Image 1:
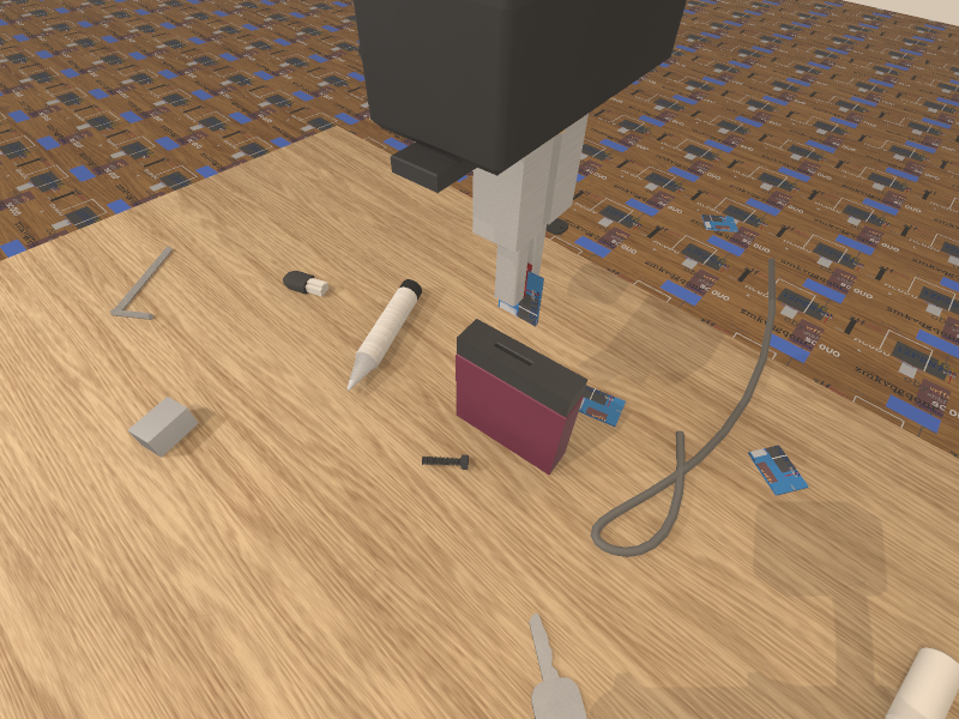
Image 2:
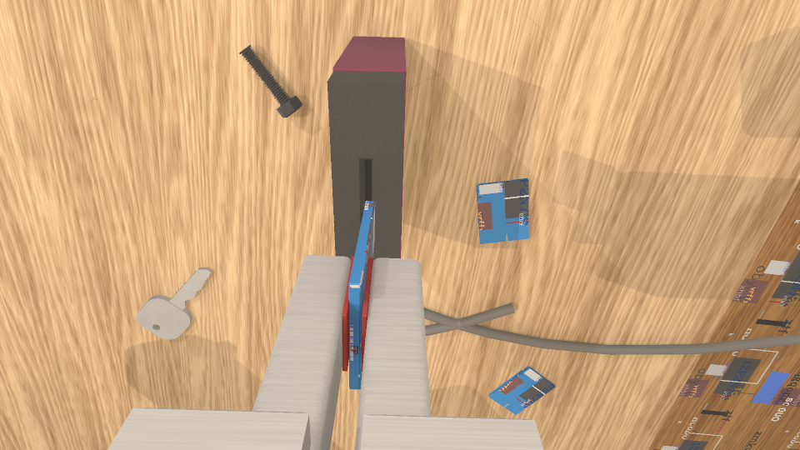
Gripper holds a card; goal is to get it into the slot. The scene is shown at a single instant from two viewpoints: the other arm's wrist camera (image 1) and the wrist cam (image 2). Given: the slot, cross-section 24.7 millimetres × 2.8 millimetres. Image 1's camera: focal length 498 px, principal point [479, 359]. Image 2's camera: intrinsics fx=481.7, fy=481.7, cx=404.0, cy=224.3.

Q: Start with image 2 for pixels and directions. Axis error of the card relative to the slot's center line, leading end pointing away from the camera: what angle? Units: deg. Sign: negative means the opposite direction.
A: 0
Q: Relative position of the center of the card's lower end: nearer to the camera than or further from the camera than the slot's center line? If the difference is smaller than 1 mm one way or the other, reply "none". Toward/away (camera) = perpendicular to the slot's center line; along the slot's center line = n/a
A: nearer
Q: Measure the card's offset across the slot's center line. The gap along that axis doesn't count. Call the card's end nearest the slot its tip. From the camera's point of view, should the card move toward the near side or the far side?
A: Toward the far side.
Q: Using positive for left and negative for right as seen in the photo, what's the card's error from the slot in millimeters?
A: -2.2 mm
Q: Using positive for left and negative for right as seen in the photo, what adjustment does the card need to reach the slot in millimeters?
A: +2.2 mm
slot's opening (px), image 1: [513, 353]
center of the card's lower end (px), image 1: [517, 315]
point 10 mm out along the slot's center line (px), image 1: [514, 342]
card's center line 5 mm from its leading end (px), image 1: [518, 308]
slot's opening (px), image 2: [366, 200]
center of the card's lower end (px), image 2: [369, 247]
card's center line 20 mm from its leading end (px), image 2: [361, 299]
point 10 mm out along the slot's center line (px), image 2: [364, 217]
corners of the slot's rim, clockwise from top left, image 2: [361, 160], [371, 160], [371, 238], [362, 238]
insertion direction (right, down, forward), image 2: [-0.01, -0.48, 0.88]
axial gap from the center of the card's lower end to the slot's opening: 28.0 mm
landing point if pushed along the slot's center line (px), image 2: [375, 196]
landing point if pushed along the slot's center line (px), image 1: [513, 350]
